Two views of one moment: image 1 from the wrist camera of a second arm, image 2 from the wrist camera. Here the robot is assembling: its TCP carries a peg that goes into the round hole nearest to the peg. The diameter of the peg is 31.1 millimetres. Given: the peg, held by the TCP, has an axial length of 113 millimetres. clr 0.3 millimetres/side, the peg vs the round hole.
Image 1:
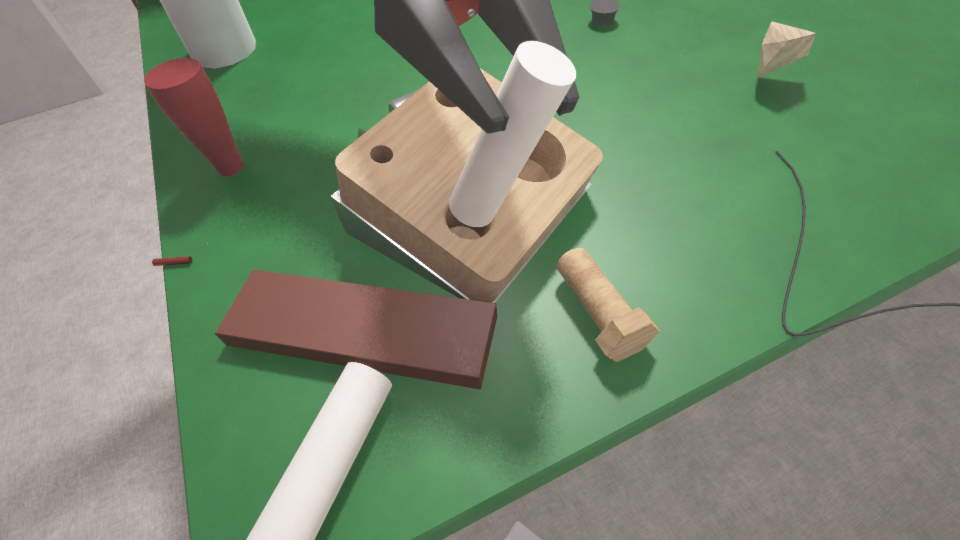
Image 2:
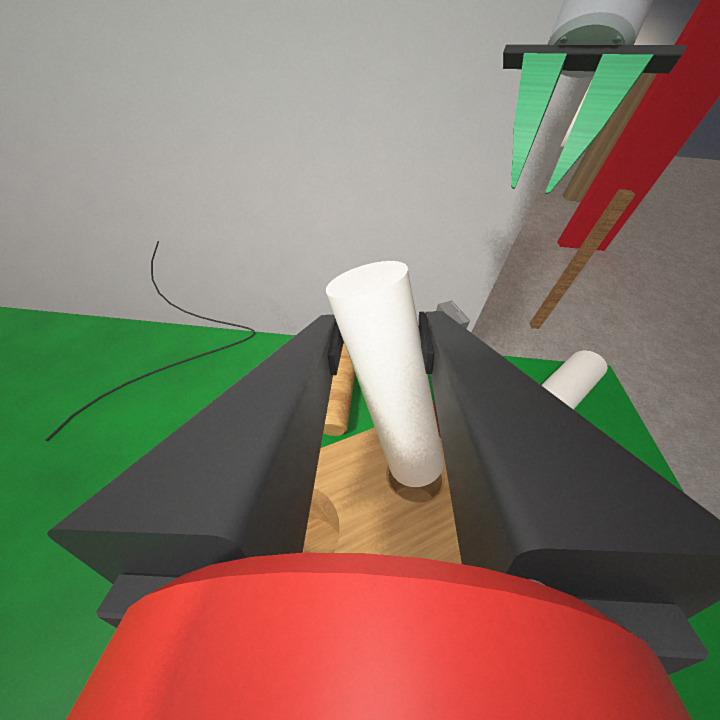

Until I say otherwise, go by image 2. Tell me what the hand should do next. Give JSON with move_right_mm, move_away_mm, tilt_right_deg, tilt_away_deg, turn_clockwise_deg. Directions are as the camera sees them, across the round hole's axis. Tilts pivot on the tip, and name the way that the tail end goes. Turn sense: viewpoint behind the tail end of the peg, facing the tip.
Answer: {"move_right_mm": 0.0, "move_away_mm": 0.0, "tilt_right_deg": 11, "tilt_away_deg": 3, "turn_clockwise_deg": 0}
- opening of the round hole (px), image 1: x=469, y=217
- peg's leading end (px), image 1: x=471, y=207
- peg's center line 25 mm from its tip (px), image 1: x=484, y=182
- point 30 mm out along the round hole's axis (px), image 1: x=476, y=192
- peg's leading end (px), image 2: x=415, y=461
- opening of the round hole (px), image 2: x=415, y=474
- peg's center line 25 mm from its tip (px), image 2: x=408, y=433
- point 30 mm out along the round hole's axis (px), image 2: x=417, y=441
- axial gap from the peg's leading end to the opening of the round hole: 12.2 mm
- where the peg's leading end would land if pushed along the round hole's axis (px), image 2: x=415, y=474
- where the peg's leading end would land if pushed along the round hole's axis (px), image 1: x=469, y=217

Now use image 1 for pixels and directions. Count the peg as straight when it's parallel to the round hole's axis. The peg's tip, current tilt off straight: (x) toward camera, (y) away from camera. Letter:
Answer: x

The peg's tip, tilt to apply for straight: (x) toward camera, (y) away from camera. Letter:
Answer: y
